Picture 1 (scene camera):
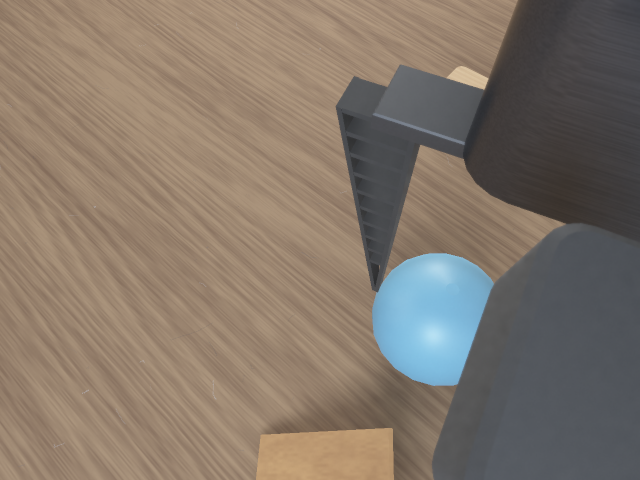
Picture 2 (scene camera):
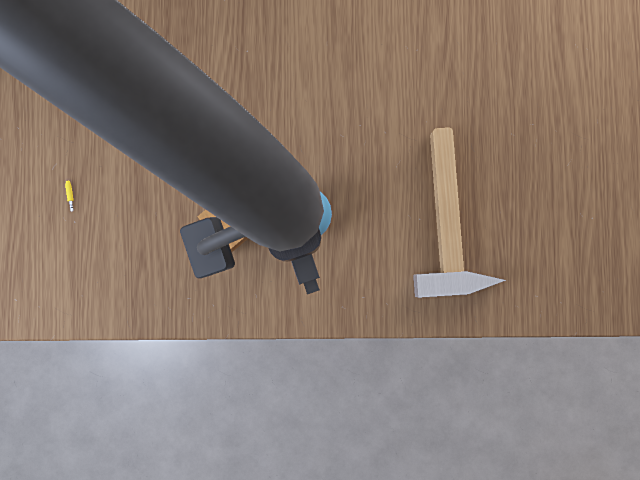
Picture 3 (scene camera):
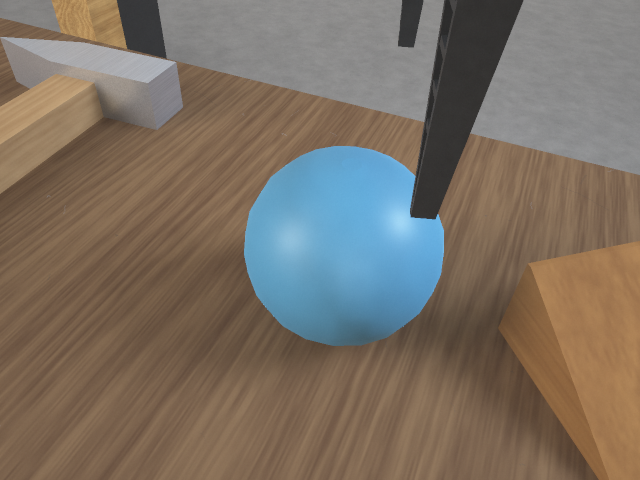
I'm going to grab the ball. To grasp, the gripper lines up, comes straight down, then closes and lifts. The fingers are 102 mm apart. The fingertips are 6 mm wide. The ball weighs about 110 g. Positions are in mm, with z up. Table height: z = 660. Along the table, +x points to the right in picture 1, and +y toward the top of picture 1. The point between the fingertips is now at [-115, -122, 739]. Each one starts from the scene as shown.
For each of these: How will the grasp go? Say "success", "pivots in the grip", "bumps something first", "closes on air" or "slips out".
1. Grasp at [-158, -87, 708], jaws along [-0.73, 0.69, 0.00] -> bumps something first
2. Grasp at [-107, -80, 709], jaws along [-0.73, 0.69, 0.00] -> slips out
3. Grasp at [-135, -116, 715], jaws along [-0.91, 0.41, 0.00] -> slips out
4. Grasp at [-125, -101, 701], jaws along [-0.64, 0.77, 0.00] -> success
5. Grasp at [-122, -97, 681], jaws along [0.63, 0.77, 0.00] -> success
